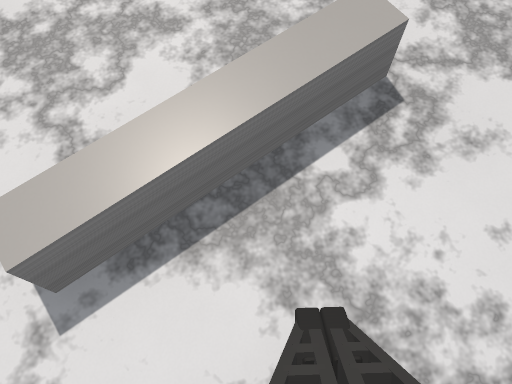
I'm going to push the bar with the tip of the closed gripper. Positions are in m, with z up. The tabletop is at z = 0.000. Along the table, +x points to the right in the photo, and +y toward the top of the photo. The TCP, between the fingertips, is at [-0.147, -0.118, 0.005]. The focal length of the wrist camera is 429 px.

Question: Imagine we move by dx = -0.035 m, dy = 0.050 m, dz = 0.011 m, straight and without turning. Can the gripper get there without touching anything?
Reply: No.

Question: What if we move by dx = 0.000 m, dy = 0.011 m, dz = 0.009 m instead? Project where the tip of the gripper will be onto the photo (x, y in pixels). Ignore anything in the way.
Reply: [320, 275]
